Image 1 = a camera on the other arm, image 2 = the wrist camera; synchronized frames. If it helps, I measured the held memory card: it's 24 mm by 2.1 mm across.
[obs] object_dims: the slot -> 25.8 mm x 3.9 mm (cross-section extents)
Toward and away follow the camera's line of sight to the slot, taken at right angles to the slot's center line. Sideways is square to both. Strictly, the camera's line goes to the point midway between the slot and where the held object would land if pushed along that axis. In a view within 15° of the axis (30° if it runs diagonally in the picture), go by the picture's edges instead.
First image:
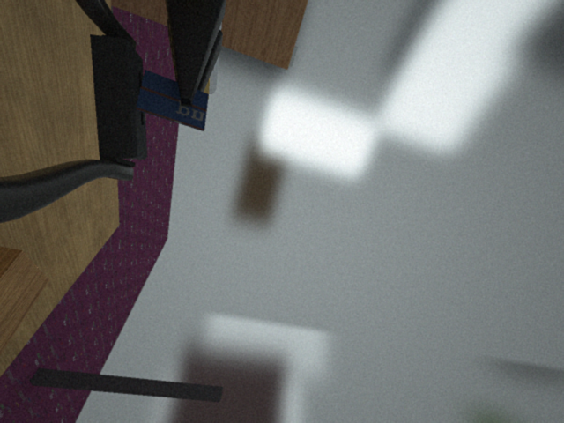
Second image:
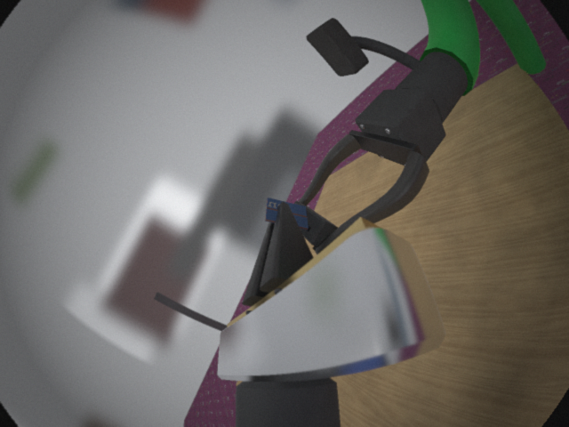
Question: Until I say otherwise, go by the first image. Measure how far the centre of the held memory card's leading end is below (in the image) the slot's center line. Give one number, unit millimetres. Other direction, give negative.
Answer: -5

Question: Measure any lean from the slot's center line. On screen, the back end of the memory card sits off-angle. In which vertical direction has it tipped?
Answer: Down

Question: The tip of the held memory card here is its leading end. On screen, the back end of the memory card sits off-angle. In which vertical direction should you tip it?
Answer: Up

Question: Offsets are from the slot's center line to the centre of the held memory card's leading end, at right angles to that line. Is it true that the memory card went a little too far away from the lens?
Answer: No

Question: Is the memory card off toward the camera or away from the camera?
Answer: toward the camera

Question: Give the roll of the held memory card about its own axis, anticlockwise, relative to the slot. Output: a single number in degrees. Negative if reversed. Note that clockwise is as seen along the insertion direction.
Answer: -29

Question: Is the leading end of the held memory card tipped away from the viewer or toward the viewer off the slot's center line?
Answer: Toward

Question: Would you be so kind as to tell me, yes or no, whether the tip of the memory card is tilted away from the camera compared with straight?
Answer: No

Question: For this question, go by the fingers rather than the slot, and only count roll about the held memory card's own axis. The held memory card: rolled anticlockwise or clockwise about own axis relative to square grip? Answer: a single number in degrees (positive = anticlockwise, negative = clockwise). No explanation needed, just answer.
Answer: 0
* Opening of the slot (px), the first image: [141, 98]
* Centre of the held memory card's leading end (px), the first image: [140, 89]
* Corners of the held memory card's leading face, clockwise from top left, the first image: [145, 69], [144, 72], [135, 109], [135, 106]
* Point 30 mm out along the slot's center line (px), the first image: [202, 103]
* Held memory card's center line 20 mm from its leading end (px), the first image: [183, 104]
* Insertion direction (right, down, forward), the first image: [-0.98, 0.01, -0.22]
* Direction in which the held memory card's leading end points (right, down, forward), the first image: [-0.86, -0.17, -0.48]
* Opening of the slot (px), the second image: [302, 223]
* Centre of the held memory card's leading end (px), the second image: [306, 217]
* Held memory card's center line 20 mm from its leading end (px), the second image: [281, 212]
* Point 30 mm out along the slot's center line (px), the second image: [270, 208]
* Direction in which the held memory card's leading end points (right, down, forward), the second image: [0.96, 0.21, 0.19]
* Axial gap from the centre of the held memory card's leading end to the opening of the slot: 2 mm
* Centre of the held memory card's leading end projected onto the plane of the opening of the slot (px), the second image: [308, 218]
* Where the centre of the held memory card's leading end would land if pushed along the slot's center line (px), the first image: [137, 88]

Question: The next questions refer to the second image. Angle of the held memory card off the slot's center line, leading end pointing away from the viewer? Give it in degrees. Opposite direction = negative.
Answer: -15

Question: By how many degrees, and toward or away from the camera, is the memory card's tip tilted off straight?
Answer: 15 degrees, toward the camera.
